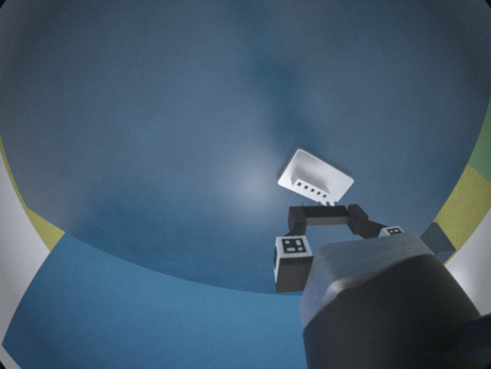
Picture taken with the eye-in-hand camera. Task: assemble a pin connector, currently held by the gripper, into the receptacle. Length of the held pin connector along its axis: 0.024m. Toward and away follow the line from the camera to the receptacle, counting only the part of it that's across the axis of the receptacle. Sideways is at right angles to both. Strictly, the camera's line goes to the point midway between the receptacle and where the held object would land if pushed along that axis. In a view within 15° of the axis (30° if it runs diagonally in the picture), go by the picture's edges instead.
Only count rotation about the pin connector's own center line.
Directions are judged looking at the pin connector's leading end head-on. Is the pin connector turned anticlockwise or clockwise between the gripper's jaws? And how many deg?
0°
